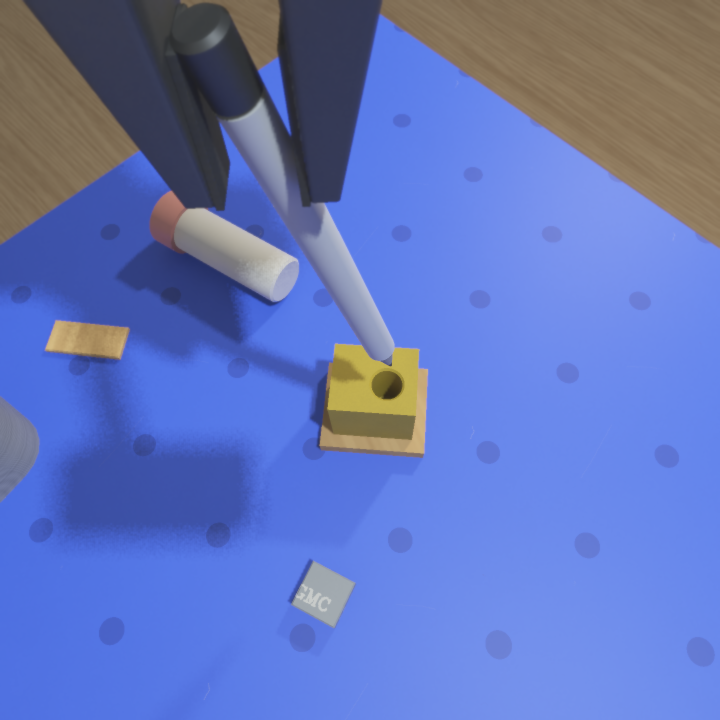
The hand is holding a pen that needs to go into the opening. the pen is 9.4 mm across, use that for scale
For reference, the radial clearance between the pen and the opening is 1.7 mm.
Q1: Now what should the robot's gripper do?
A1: Tilt the pen's top 12° right and 3° away from the camera, pivoting on its bottom. Shift the pen 1.2 mm left and 6.6 mm away from the camera. Then push it straight in.
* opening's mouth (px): [386, 384]
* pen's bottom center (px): [390, 365]
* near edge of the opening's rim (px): [386, 398]
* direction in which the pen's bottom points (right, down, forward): [0.24, 0.34, 0.91]
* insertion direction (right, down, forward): [0.03, 0.39, 0.92]
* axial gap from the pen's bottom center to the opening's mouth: 35.1 mm
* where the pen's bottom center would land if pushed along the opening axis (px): [389, 399]
